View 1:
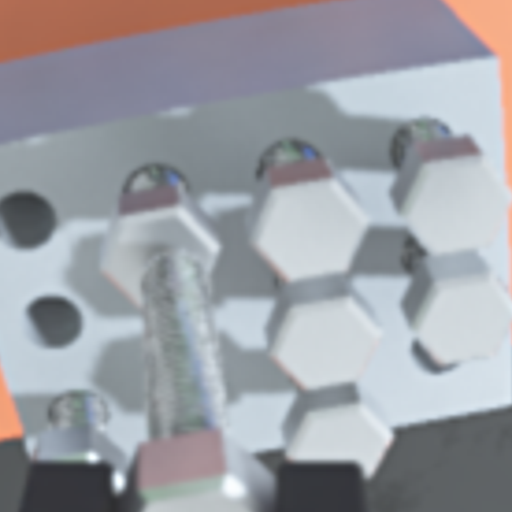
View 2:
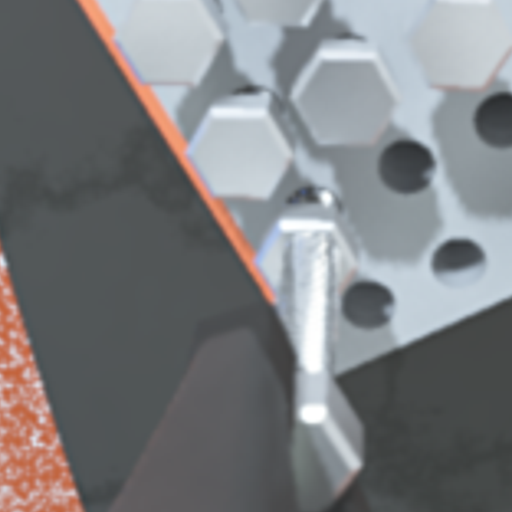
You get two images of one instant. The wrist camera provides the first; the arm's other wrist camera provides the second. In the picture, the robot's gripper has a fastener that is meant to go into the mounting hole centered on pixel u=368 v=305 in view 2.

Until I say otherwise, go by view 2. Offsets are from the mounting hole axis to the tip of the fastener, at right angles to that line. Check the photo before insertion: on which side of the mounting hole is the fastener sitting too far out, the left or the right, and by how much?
The left, 10.8 mm
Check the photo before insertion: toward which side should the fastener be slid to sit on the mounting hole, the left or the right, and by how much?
The right, 10.8 mm
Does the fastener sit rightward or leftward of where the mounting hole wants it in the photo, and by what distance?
Leftward, 10.8 mm
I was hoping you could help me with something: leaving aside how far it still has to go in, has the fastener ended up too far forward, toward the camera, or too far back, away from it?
forward
